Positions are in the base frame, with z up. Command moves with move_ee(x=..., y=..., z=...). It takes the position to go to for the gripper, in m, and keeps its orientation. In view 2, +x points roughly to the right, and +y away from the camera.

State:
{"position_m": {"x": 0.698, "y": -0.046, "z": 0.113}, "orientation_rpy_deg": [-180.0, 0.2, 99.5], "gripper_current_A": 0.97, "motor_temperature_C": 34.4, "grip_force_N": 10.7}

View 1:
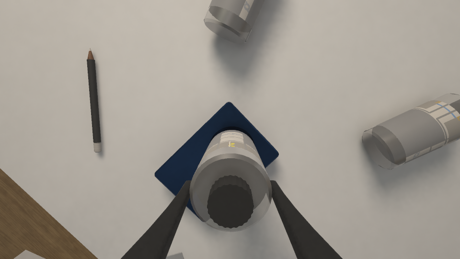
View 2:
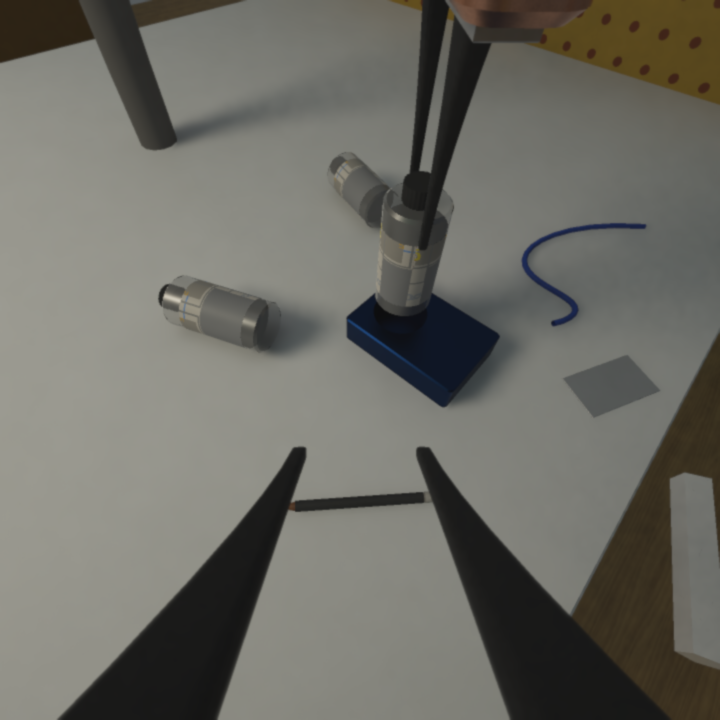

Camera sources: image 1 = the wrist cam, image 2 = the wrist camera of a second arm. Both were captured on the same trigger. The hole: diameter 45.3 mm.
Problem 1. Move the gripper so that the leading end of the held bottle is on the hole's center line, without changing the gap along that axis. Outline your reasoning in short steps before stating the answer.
Now at {"x": 0.698, "y": -0.046, "z": 0.113}
Move by {"x": 0.001, "y": 0.000, "z": 0.000}
x: 0.698 + 0.001 = 0.699
y: -0.046 + 0.000 = -0.046
z: 0.113 + 0.000 = 0.113
Answer: move_ee(x=0.699, y=-0.046, z=0.113)

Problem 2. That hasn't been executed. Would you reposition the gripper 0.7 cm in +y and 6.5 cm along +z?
move_ee(x=0.698, y=-0.039, z=0.178)
